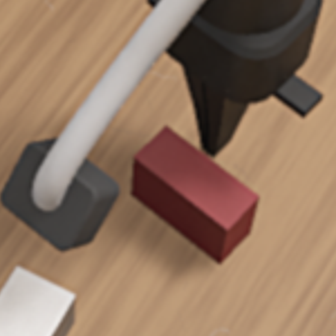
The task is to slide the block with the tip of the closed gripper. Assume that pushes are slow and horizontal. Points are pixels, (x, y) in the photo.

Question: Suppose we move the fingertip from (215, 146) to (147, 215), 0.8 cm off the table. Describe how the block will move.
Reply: It slides, and turns counterclockwise by about 60° (seen from above).
